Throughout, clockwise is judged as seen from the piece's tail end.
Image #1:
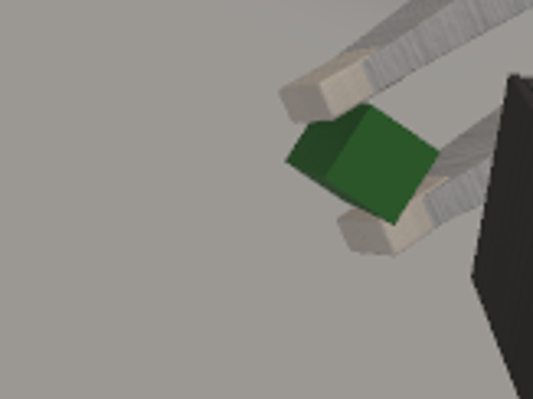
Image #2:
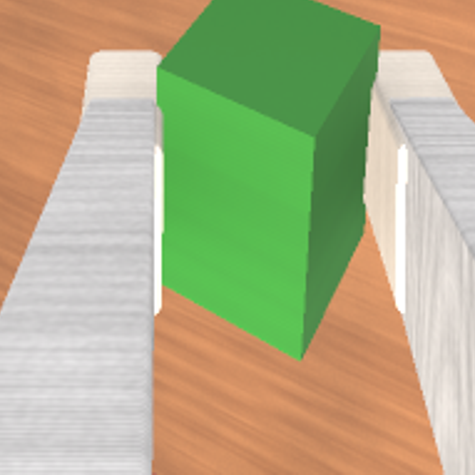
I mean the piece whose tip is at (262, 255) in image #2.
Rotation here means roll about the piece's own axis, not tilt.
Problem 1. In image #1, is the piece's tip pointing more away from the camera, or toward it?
toward

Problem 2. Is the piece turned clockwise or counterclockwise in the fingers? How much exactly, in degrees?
clockwise, 31.3°

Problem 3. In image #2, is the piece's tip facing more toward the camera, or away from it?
away

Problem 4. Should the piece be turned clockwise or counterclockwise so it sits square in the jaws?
counterclockwise
